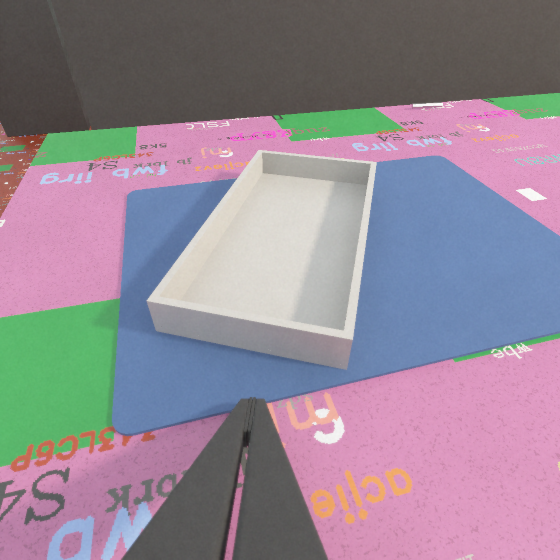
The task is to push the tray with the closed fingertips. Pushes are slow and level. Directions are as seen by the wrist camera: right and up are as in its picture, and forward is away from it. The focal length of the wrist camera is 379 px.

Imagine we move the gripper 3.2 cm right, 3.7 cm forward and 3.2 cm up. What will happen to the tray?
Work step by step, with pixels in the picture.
The push goes from (252, 404) to (323, 313).
In the picture, it goes mostly up.
The center of mass is at (289, 234).
The push's line passes right of the center of mass.
Pushing up, right of the center of mass, turns it counterclockwise.
Answer: It slides, and turns counterclockwise by about 10° (seen from above).

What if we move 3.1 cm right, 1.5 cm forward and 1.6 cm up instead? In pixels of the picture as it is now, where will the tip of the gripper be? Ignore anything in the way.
(327, 355)

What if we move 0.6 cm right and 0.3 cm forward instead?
(267, 401)

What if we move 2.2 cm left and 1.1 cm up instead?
(196, 375)
